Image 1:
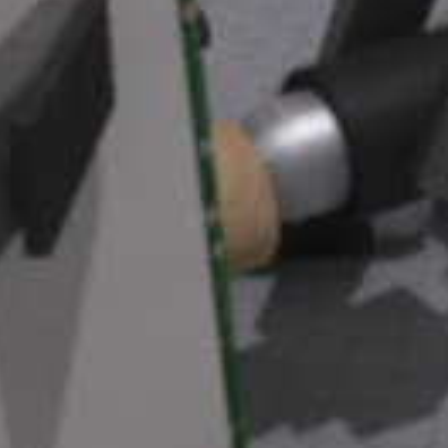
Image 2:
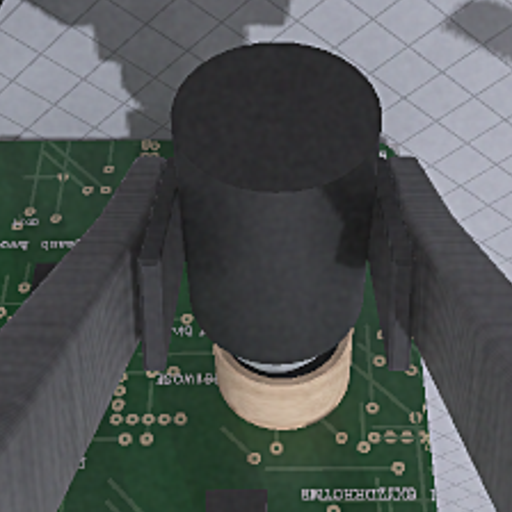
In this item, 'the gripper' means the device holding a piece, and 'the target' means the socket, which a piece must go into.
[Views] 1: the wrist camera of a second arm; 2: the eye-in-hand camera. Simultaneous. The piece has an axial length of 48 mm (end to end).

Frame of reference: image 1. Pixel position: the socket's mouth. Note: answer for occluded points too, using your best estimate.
(243, 191)

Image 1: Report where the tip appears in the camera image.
(246, 172)

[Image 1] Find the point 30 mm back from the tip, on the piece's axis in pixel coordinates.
(419, 115)

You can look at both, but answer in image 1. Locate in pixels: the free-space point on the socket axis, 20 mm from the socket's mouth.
(360, 150)

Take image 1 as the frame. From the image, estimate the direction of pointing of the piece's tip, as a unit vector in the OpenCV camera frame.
[-0.85, 0.22, -0.47]

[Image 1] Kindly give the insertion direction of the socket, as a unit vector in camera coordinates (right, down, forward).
[-0.84, 0.24, -0.48]

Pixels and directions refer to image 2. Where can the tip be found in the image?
(276, 334)

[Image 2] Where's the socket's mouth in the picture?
(282, 325)

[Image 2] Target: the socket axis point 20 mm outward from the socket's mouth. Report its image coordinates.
(280, 247)

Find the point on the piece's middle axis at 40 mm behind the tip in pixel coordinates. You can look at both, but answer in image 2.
(276, 158)

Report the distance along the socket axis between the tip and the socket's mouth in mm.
1 mm

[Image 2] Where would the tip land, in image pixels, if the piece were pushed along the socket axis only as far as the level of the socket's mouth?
(276, 338)

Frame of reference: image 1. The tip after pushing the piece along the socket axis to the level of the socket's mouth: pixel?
(239, 174)

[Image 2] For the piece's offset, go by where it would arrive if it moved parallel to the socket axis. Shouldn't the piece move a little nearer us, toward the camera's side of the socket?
No

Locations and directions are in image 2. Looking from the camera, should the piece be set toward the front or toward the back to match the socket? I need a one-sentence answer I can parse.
It should be set toward the back.

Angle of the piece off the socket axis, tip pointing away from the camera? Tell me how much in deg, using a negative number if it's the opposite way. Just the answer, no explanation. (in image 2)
-1

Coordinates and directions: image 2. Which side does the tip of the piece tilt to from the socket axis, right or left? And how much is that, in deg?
Left, 1°
